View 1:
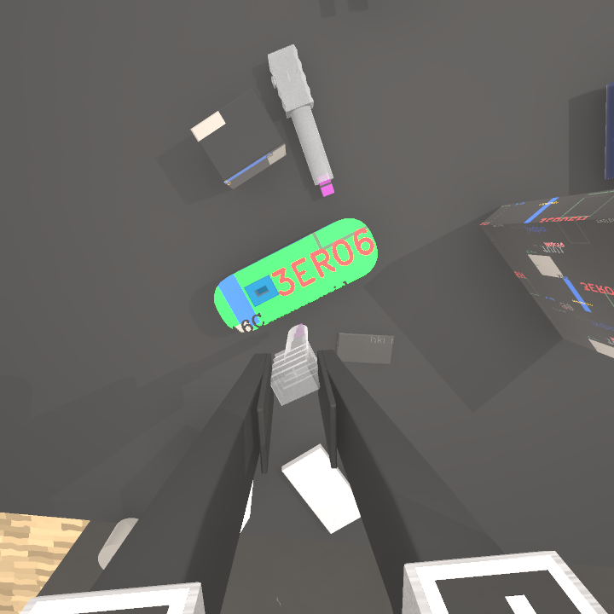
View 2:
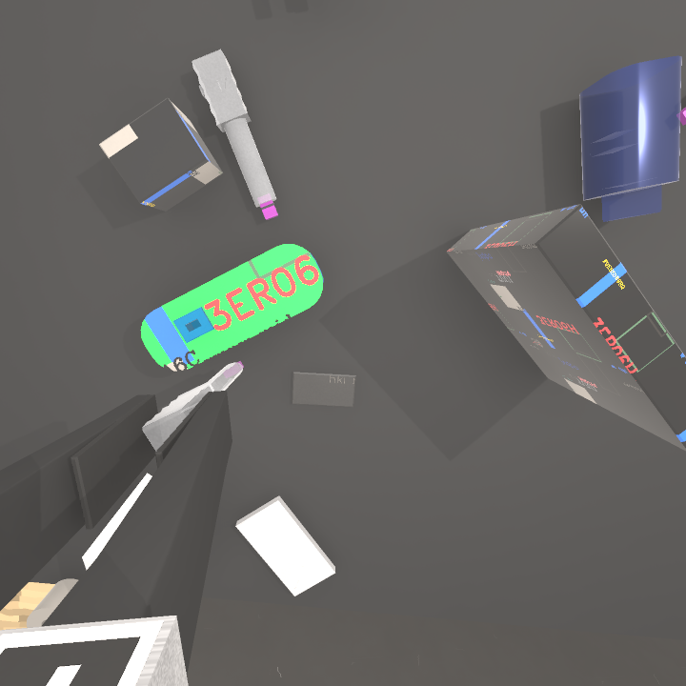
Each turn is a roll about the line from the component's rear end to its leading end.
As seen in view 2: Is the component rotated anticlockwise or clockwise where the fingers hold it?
Anticlockwise

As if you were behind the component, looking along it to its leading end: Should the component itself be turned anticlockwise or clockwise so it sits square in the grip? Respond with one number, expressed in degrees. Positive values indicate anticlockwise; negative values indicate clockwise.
-24

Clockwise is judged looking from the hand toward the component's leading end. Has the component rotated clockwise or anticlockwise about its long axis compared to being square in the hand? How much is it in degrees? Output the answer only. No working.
24 deg anticlockwise
